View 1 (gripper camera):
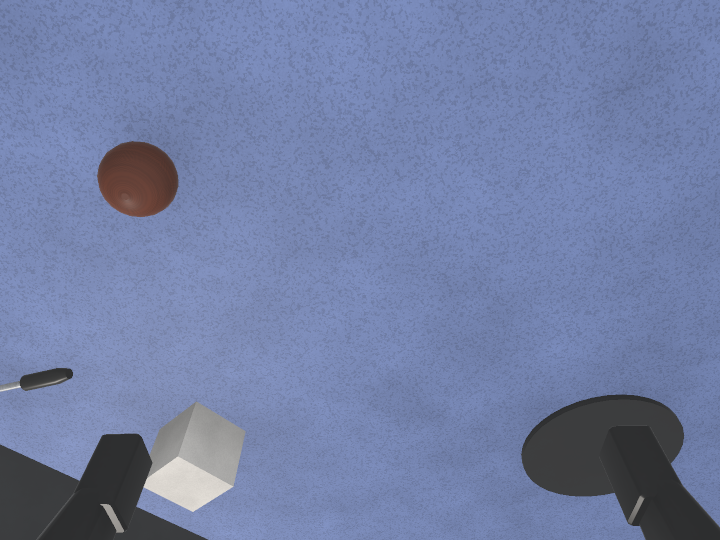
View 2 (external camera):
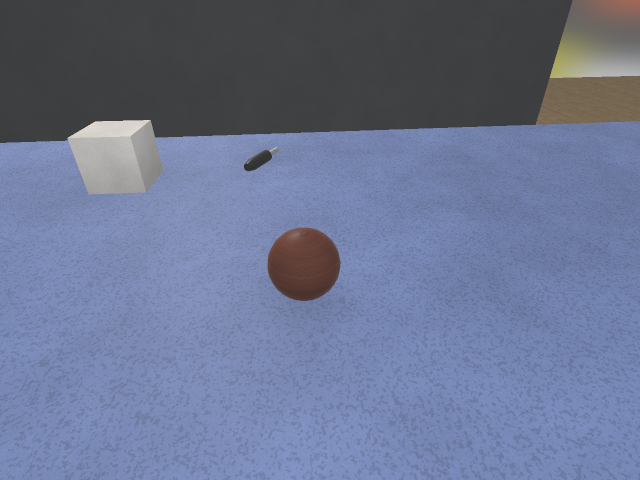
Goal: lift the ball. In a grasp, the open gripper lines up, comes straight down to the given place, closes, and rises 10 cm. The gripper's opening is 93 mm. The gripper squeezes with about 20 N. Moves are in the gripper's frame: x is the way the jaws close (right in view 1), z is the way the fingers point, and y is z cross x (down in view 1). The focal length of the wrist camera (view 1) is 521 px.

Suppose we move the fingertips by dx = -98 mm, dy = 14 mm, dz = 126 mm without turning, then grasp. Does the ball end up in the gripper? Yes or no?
No

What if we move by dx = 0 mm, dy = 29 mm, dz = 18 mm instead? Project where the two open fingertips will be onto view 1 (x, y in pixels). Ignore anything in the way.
(199, 457) and (550, 452)
